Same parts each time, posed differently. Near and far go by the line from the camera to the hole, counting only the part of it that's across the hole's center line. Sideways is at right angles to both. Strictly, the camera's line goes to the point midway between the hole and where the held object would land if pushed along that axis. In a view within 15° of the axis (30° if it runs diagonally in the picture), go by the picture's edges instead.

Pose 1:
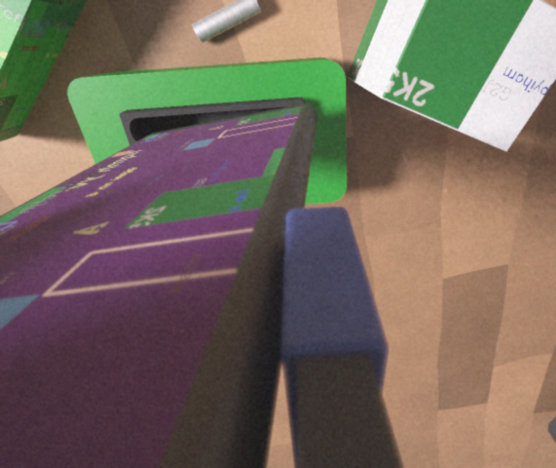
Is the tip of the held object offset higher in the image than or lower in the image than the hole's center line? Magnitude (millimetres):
0.3 mm higher

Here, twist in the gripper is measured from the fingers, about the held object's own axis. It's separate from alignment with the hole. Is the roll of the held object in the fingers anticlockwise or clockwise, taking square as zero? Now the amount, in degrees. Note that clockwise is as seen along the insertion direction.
9.0° anticlockwise

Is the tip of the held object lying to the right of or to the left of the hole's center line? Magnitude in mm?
8.0 mm right

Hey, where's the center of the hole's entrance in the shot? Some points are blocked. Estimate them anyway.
[215, 125]

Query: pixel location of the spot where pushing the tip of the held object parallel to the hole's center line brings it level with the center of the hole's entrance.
[234, 124]

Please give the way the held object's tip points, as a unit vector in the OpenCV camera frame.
[0.05, -0.52, 0.86]

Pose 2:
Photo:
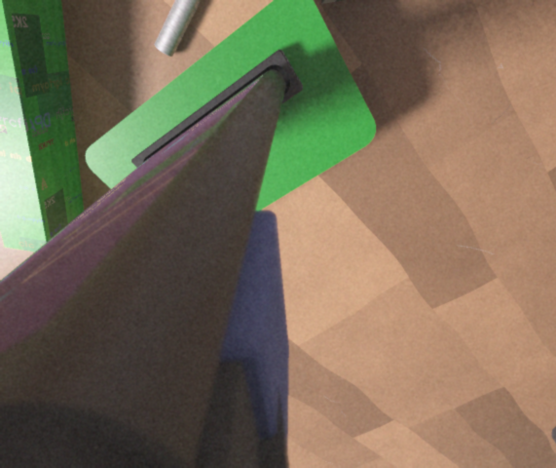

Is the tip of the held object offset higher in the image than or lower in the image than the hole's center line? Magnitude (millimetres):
0.5 mm lower

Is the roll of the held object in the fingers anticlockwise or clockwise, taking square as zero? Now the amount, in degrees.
30.6° anticlockwise

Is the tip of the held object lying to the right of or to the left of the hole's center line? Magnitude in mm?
0.7 mm left

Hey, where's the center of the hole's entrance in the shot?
[212, 126]

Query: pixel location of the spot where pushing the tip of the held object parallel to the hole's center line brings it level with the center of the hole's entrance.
[211, 127]

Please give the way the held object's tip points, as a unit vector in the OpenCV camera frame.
[-0.03, -0.52, 0.85]

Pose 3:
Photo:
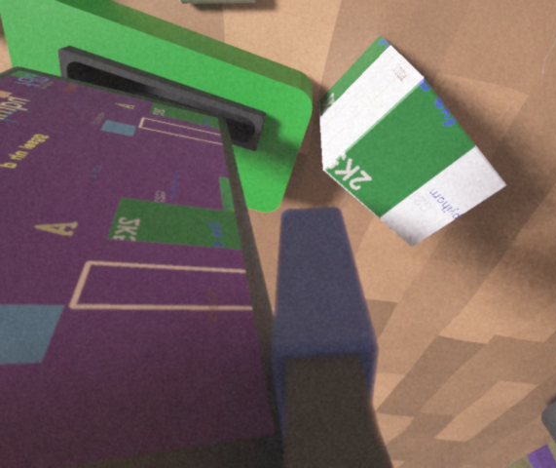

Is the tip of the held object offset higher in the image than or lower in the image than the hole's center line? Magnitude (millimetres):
2.9 mm higher

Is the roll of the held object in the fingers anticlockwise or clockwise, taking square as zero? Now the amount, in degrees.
20.4° clockwise

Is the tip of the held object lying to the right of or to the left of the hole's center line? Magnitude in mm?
9.2 mm left

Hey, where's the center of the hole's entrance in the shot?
[166, 105]

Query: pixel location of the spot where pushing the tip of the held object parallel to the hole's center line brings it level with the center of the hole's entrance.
[140, 97]

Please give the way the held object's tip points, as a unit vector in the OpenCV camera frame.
[-0.28, -0.58, 0.77]

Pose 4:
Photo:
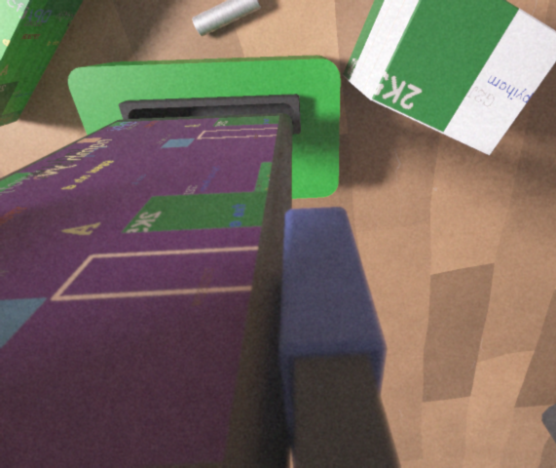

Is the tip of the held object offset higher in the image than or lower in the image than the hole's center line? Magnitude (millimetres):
0.0 mm

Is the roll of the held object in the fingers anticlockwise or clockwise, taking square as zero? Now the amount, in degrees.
0.0°

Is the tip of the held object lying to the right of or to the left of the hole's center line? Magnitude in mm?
0.0 mm

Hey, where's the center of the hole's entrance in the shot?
[212, 119]

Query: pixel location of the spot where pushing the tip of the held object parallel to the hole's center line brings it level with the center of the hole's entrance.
[212, 119]

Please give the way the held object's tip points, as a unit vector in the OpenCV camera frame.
[-0.05, -0.52, 0.85]

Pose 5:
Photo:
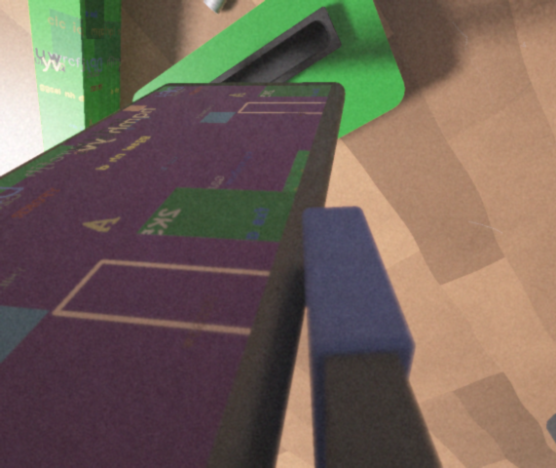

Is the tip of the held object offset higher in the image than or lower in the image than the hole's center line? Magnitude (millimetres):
3.7 mm lower

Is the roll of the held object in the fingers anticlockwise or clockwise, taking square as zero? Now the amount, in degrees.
1.0° anticlockwise

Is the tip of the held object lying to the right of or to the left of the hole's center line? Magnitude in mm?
2.1 mm right

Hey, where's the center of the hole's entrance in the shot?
[254, 77]

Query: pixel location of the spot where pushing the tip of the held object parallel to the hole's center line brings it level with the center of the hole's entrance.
[260, 86]

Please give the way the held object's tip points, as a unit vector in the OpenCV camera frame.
[0.14, -0.62, 0.77]

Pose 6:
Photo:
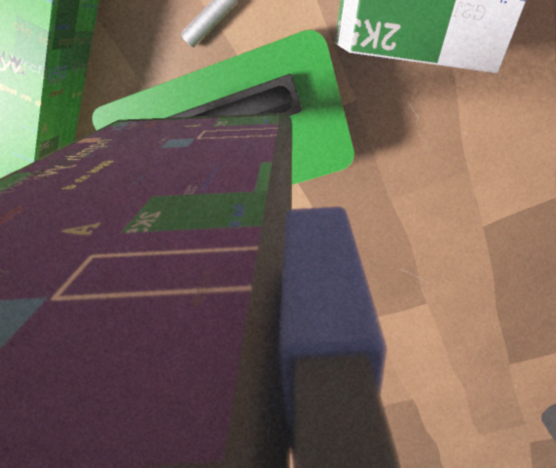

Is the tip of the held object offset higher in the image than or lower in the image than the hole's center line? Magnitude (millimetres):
2.7 mm higher

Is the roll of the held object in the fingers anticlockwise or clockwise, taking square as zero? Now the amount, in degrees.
0.0°

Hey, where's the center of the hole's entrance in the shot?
[217, 121]

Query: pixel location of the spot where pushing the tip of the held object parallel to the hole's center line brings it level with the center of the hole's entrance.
[217, 115]

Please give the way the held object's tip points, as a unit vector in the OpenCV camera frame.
[-0.05, -0.52, 0.85]

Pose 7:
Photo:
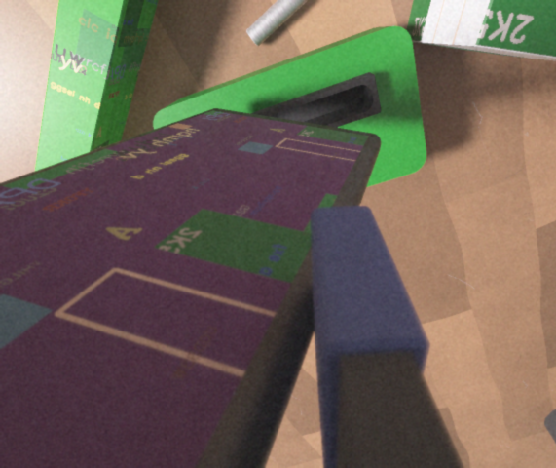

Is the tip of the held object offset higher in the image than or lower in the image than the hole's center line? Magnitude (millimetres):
0.3 mm higher

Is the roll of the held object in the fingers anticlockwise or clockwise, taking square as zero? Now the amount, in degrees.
6.7° clockwise

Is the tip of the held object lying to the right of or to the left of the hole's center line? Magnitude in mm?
0.1 mm left

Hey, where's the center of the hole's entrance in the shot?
[291, 123]

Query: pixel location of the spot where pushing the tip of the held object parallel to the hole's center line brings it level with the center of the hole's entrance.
[291, 122]

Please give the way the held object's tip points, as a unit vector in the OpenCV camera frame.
[0.28, -0.50, 0.82]

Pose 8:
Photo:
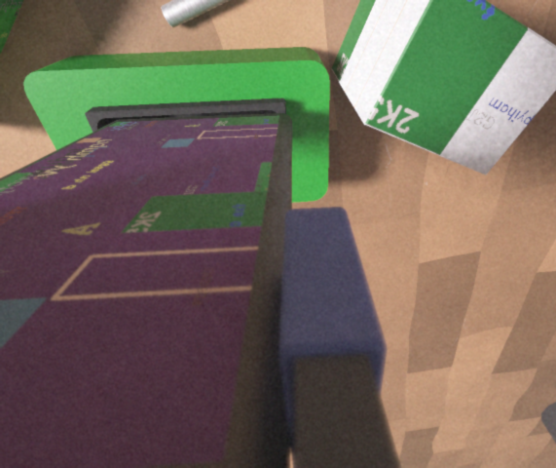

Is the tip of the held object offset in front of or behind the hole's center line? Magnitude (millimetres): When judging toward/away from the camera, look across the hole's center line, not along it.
3.6 mm in front

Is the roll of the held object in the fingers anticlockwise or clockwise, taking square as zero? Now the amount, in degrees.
0.0°

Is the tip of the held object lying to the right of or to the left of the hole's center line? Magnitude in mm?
4.2 mm right

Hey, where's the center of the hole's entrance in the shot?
[191, 127]

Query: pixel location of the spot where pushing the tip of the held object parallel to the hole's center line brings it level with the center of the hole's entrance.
[205, 126]

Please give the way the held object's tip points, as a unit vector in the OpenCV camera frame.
[-0.05, -0.52, 0.85]
